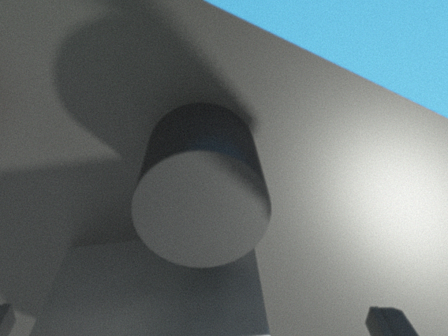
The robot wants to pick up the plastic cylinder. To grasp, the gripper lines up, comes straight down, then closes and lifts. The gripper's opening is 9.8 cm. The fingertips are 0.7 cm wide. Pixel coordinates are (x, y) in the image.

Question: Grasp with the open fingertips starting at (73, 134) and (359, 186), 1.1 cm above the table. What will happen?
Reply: It's held firmly, and lifts cleanly.
